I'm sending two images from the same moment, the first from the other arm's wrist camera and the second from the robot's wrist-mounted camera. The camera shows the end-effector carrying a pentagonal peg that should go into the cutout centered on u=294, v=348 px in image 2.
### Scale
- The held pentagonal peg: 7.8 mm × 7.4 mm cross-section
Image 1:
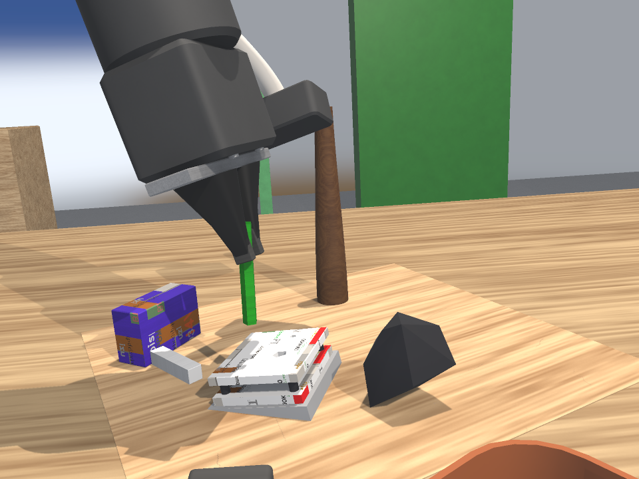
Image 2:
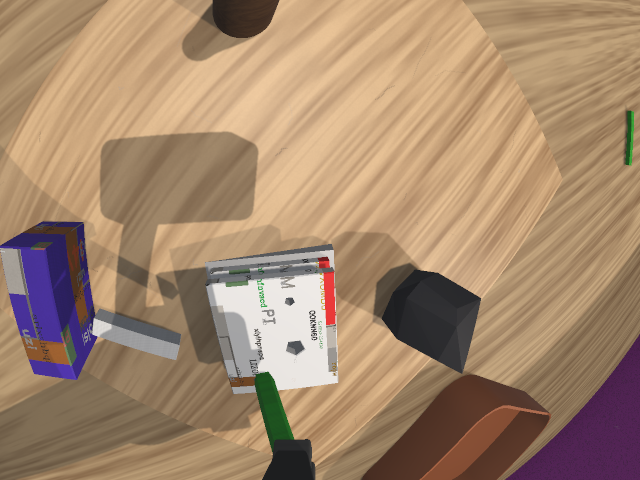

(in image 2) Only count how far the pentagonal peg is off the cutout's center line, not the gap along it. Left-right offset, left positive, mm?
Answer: 13.4 mm

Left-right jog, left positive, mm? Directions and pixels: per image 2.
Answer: -13.4 mm

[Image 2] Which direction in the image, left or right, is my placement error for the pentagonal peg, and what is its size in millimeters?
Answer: Left, 13.4 mm

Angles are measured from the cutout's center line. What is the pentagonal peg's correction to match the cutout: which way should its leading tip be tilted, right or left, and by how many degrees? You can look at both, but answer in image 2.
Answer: Right, 10 degrees

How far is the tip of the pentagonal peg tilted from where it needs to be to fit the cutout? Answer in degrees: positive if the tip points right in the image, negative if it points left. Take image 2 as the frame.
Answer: -10°
